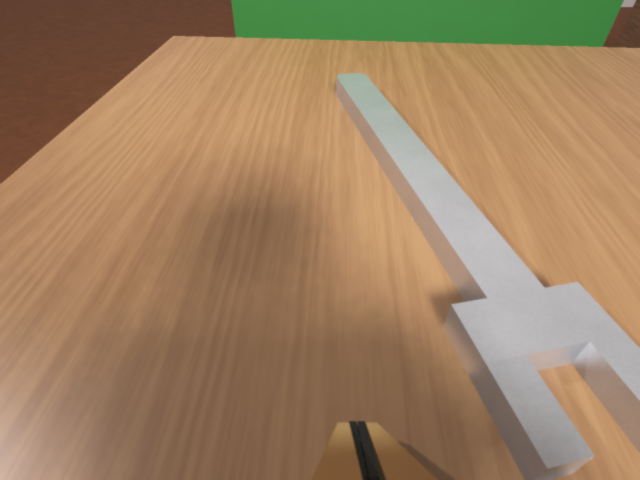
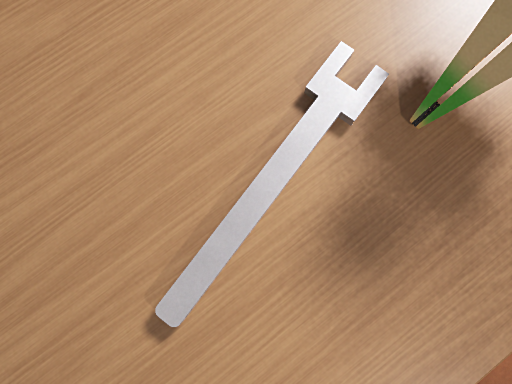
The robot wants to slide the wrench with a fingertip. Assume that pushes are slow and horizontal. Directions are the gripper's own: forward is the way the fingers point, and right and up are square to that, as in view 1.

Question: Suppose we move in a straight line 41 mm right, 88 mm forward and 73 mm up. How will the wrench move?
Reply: It slides along with almost no turn.

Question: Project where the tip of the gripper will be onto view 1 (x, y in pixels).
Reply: (428, 178)
